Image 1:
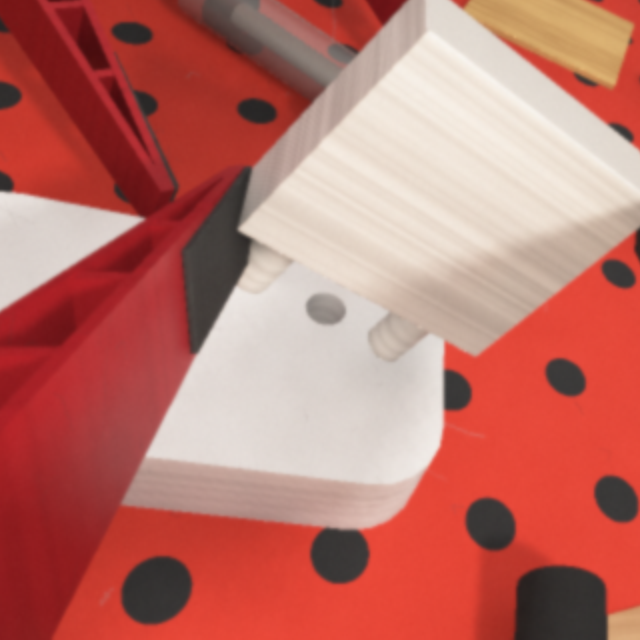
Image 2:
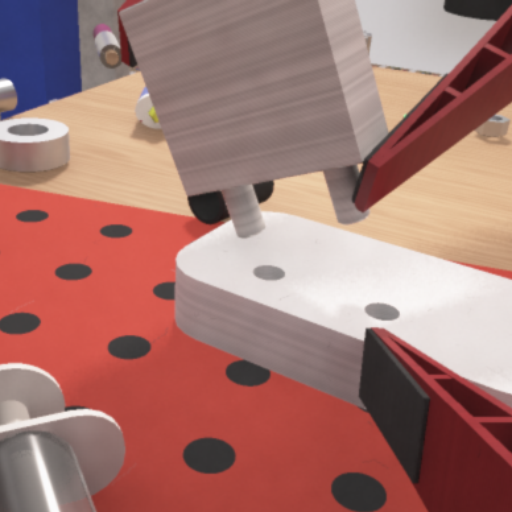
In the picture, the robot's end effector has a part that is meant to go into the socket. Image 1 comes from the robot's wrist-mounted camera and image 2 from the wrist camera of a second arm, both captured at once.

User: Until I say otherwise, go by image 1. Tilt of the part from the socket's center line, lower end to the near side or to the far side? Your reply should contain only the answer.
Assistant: near side
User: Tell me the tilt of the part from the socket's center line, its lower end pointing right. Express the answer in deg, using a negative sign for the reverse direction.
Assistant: -23
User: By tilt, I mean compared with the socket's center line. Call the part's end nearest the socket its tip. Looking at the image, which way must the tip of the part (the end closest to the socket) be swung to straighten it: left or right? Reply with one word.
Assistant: right
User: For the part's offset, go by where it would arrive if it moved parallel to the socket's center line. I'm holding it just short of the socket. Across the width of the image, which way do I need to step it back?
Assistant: To the left.
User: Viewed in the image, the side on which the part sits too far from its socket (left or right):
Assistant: Right
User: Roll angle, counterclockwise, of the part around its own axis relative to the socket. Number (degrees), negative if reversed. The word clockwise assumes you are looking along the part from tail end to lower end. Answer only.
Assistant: 0
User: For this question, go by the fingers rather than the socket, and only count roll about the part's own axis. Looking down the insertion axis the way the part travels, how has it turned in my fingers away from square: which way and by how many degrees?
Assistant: Counterclockwise, 4 degrees
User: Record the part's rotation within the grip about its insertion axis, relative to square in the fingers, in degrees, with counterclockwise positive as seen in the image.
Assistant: +4°
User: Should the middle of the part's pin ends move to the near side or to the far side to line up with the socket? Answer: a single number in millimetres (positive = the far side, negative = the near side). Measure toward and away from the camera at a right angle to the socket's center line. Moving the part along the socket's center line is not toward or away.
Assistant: 8
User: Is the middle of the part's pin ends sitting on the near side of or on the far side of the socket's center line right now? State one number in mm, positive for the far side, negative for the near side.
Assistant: -8
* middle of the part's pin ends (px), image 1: (317, 313)
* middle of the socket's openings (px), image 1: (249, 294)
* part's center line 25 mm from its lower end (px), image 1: (411, 226)
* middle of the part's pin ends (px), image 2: (300, 226)
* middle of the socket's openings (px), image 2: (323, 291)
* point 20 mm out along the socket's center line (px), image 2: (335, 206)
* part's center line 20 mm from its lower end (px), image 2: (274, 142)
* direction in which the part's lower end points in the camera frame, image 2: [0.33, 0.87, 0.36]
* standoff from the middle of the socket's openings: 9 mm
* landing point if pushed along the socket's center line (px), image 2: (296, 262)
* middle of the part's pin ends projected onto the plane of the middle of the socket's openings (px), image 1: (306, 344)
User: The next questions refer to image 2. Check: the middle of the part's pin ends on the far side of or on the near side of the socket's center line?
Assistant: far side
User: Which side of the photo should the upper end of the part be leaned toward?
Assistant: The right.
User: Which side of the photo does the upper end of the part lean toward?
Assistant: The left.
